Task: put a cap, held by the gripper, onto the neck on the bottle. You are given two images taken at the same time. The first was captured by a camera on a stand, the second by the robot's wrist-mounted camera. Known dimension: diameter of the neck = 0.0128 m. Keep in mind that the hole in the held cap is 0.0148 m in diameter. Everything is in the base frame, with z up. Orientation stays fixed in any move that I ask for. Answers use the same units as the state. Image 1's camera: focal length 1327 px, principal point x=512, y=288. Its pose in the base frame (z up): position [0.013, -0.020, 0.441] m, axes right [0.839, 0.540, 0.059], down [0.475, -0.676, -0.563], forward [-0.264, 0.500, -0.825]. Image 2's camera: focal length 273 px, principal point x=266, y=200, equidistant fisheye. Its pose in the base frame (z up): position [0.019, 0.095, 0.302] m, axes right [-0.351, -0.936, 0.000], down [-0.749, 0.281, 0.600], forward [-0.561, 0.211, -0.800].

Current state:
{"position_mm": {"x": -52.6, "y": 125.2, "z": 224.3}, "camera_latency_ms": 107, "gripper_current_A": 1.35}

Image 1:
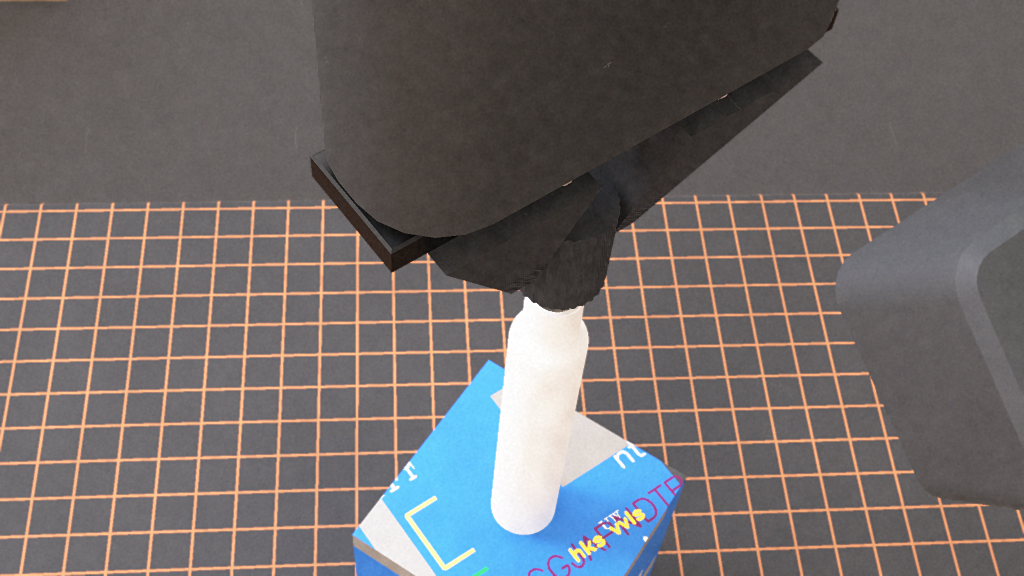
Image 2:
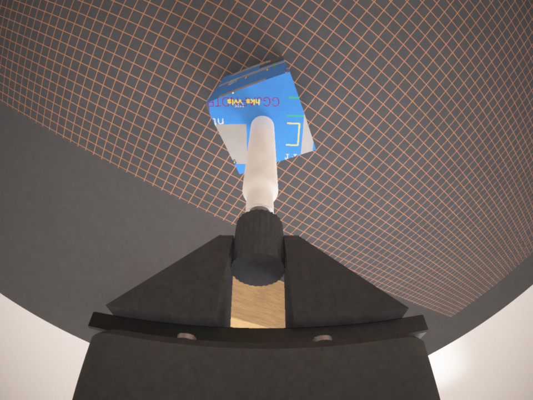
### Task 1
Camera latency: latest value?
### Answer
107 ms
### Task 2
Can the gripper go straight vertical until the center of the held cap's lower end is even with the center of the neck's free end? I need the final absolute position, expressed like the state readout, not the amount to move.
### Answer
{"x": -52.6, "y": 125.2, "z": 216.5}
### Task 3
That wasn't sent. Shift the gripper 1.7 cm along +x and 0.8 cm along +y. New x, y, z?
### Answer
{"x": -35.6, "y": 133.2, "z": 224.3}
